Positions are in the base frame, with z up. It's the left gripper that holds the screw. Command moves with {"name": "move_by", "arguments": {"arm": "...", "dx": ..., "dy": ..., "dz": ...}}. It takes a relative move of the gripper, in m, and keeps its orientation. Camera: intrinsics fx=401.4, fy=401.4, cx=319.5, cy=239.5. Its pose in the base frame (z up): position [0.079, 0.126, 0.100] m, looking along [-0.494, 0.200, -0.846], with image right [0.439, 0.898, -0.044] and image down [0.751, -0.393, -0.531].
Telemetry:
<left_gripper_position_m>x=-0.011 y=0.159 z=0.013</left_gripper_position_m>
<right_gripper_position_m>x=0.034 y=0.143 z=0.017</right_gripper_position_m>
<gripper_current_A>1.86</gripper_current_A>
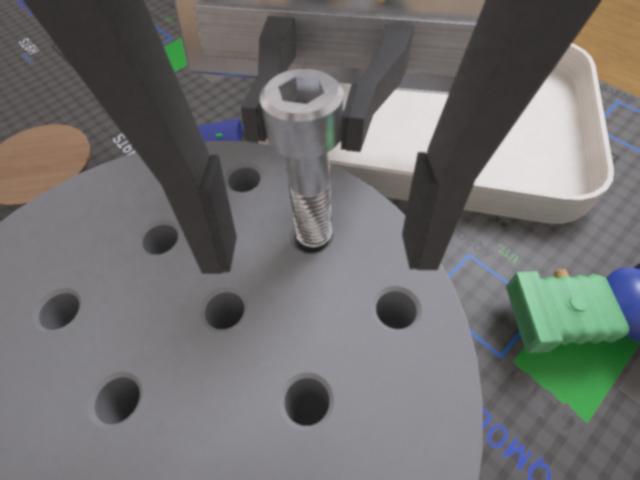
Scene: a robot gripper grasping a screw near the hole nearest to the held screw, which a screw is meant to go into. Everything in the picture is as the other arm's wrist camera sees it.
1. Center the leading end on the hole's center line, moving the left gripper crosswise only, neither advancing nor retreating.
{"name": "move_by", "arguments": {"arm": "left", "dx": -0.002, "dy": -0.001, "dz": 0.000}}

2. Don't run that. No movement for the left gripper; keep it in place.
{"name": "move_by", "arguments": {"arm": "left", "dx": 0.000, "dy": 0.000, "dz": 0.000}}
